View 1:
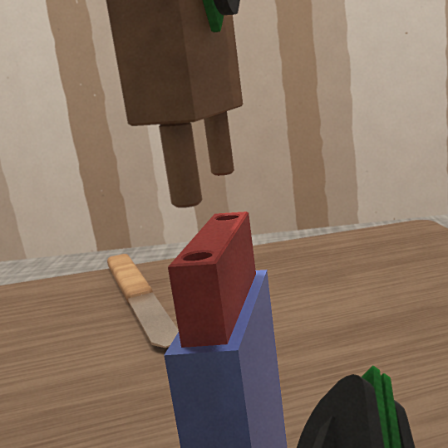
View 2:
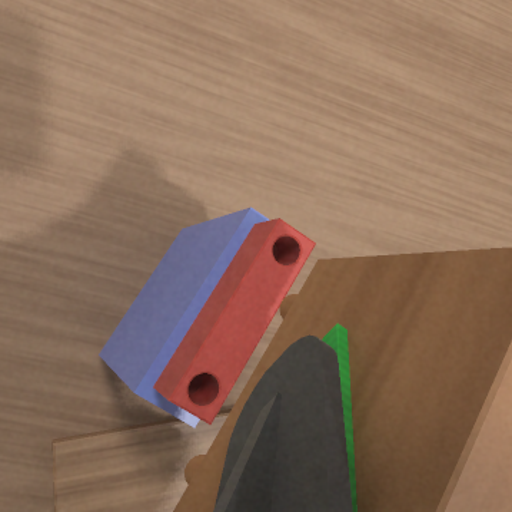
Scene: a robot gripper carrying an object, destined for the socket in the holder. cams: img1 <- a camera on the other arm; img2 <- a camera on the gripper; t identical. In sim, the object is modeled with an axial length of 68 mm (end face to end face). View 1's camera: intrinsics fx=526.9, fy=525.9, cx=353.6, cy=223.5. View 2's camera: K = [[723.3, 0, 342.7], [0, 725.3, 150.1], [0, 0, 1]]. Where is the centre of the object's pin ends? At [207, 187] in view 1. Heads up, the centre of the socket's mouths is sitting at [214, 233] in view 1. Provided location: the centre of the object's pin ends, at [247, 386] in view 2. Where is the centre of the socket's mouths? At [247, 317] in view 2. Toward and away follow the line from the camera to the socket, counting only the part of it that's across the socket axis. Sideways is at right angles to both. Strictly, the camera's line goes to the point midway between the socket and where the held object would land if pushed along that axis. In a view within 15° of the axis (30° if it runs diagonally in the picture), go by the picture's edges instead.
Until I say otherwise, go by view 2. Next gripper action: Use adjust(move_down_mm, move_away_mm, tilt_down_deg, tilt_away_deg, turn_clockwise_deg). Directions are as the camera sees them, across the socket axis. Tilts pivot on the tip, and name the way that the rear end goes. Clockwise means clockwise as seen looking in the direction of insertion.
adjust(-10.5, -0.3, 0, 0, 0)
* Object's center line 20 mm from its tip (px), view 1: [192, 78]
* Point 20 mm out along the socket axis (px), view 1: [201, 140]
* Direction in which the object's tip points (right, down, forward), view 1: [0.06, 0.96, 0.27]
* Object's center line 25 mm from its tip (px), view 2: [301, 412]
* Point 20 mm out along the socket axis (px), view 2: [283, 323]
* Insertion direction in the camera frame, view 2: [-0.40, 0.16, 0.90]
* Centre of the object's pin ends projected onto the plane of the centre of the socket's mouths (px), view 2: [228, 376]
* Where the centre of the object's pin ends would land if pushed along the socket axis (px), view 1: [216, 247]
